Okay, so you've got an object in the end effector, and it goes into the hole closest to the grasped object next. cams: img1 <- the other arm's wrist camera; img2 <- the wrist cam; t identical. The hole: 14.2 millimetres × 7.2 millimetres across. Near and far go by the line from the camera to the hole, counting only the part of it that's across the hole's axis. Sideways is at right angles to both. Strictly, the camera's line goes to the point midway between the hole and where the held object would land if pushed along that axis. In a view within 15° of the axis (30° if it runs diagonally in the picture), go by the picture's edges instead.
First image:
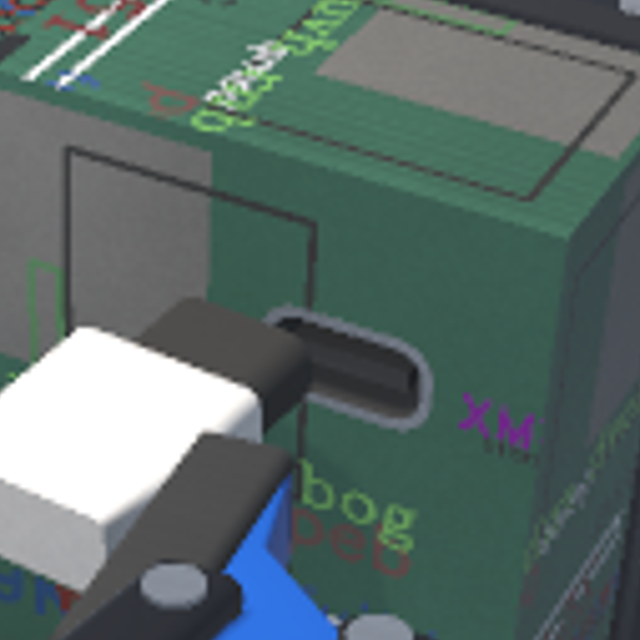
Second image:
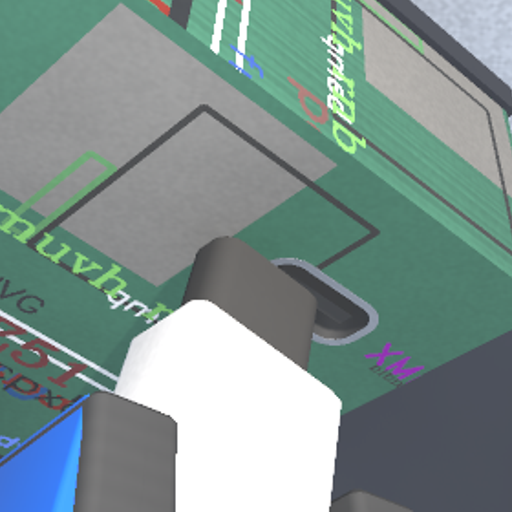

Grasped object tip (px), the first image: [244, 345]
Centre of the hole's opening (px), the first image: [344, 368]
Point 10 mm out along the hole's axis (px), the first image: [291, 429]
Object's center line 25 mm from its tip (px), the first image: [68, 503]
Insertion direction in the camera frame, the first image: [0.47, -0.54, 0.69]
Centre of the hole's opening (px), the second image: [311, 303]
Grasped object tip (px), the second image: [256, 279]
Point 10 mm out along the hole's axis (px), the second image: [309, 388]
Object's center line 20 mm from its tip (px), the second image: [214, 464]
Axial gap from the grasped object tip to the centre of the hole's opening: 2.0 mm
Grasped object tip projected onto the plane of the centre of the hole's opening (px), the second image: [258, 263]
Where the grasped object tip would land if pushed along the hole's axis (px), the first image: [255, 333]

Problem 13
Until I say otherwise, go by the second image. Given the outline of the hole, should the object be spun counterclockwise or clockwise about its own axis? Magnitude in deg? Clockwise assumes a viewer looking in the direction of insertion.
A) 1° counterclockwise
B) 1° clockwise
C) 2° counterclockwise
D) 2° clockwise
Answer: D

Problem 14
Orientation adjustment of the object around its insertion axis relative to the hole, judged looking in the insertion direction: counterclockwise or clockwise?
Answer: clockwise

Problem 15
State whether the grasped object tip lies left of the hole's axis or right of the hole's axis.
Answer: Left

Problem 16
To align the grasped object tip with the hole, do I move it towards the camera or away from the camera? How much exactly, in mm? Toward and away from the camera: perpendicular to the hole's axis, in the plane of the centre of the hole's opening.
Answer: Away, 6.1 mm

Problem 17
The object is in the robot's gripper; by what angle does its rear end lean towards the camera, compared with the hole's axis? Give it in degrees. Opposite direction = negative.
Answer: 2

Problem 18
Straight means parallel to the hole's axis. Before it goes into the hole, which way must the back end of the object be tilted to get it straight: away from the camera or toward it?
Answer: The back end must be tilted 2° away from the camera.

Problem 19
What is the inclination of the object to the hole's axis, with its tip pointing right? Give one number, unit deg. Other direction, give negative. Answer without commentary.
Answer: 7
